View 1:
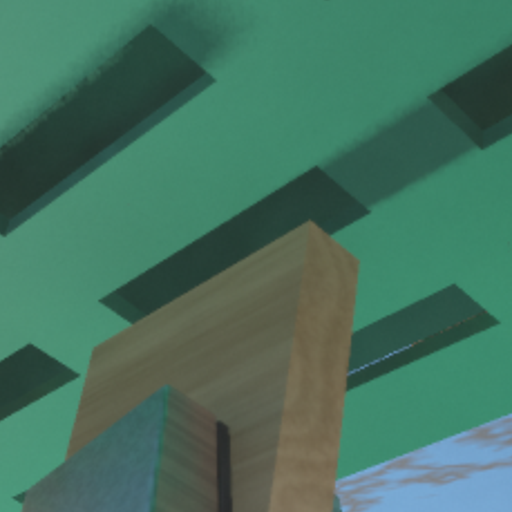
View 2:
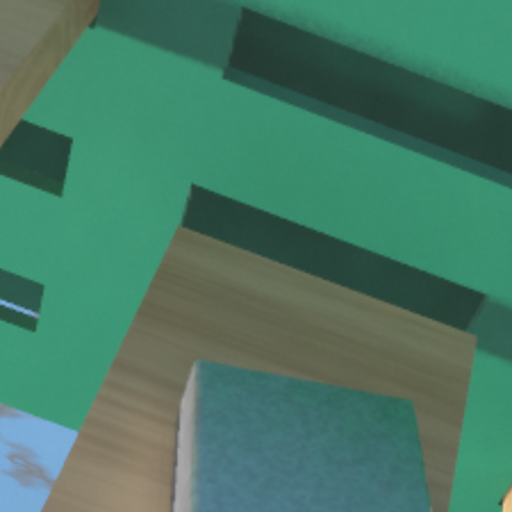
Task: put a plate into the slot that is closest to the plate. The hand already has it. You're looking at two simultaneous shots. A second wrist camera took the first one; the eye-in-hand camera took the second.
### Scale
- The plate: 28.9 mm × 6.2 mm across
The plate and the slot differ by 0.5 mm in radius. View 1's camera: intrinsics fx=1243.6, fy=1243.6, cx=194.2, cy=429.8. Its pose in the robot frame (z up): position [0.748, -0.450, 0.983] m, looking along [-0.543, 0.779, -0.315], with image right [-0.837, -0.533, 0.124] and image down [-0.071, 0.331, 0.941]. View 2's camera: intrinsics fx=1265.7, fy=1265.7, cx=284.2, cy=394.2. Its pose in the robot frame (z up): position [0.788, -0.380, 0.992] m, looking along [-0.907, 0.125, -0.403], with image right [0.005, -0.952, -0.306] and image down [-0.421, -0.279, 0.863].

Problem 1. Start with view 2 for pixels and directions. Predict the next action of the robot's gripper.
It's lined up and straight, so push it straight in.
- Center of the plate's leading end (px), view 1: (217, 305)
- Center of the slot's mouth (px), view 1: (224, 259)
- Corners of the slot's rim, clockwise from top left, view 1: (97, 300), (316, 165), (371, 212), (150, 336)
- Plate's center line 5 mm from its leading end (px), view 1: (209, 348)
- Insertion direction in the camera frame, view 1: [0.16, -0.83, 0.54]
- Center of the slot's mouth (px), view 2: (329, 267)
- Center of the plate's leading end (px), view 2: (318, 304)
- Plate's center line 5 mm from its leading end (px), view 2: (308, 338)
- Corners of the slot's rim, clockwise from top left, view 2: (191, 183), (489, 295), (461, 347), (175, 240)
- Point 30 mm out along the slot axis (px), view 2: (255, 494)
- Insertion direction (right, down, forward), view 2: [0.22, -0.66, 0.71]
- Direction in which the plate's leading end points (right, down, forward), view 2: [0.21, -0.67, 0.72]
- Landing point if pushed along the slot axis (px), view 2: (330, 268)
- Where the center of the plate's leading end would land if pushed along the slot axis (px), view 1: (226, 259)
